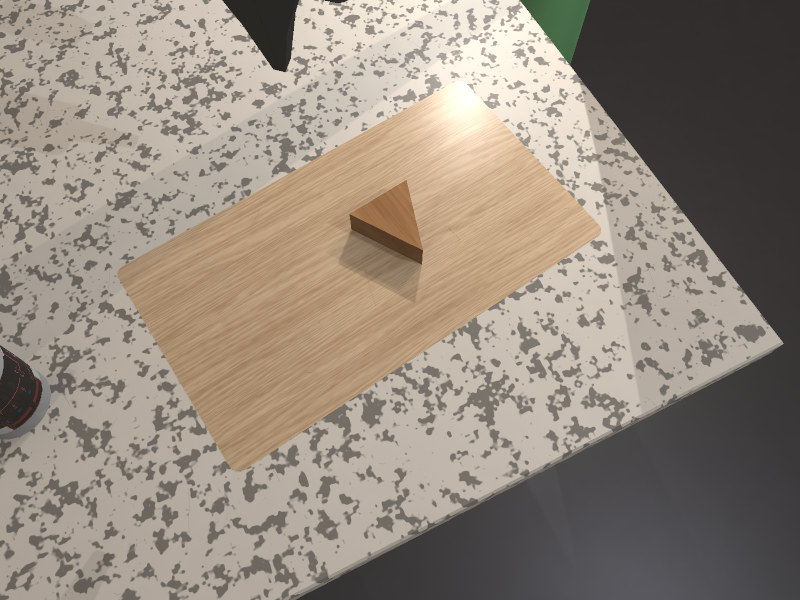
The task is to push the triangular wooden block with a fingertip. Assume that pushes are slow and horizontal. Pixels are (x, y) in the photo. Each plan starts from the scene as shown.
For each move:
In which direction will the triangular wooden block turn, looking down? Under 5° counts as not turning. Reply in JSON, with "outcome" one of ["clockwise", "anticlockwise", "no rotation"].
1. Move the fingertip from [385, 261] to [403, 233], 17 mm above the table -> {"outcome": "anticlockwise"}
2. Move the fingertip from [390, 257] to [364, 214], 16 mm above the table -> {"outcome": "clockwise"}
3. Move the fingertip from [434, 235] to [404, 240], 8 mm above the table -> {"outcome": "clockwise"}
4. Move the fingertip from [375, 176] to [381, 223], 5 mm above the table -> {"outcome": "anticlockwise"}
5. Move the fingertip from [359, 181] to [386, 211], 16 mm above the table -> {"outcome": "no rotation"}
